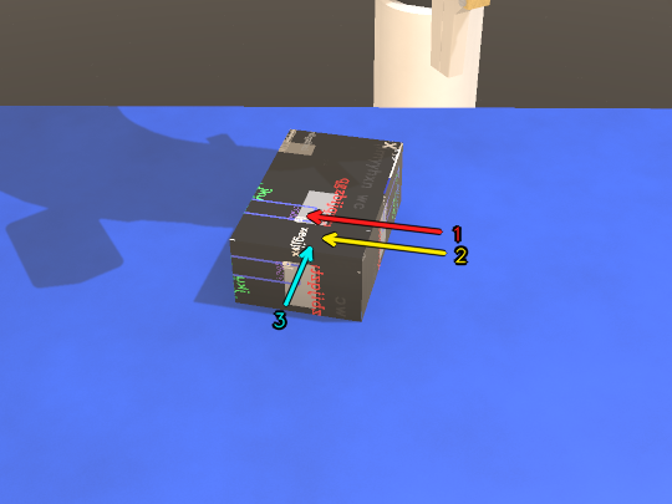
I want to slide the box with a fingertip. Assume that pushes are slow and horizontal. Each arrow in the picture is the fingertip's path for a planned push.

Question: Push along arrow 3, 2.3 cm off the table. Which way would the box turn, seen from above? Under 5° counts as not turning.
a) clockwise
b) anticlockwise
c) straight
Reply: c
